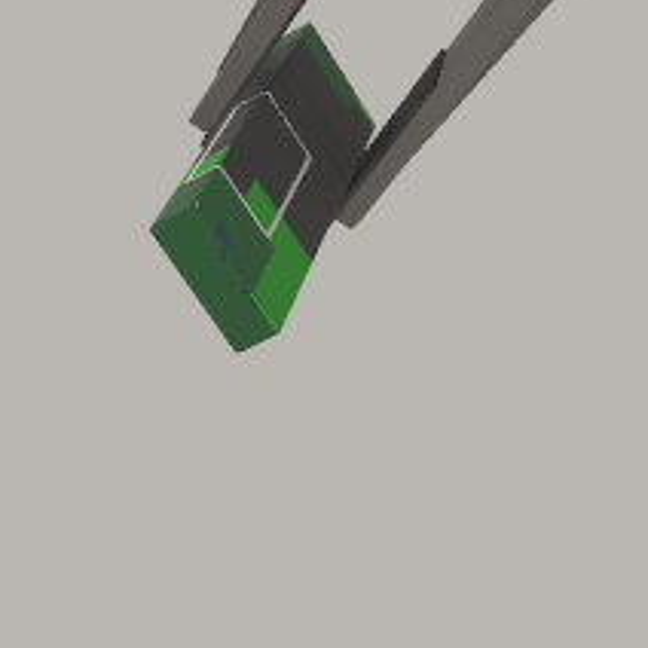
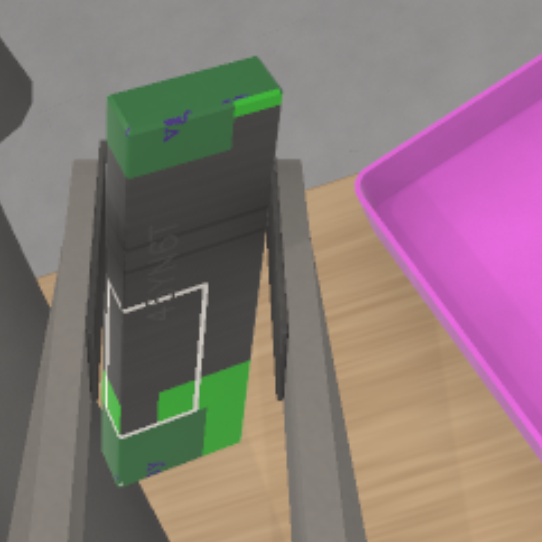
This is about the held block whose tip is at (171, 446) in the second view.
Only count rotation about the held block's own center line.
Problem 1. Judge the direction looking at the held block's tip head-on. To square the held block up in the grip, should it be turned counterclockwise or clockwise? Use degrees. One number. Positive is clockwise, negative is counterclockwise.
-24
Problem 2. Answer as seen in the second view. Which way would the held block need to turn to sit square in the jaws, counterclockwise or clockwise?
clockwise
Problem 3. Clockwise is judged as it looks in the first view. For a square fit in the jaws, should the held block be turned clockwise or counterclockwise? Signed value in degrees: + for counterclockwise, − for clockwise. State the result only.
24
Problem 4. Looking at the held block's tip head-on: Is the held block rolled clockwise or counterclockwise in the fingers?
clockwise
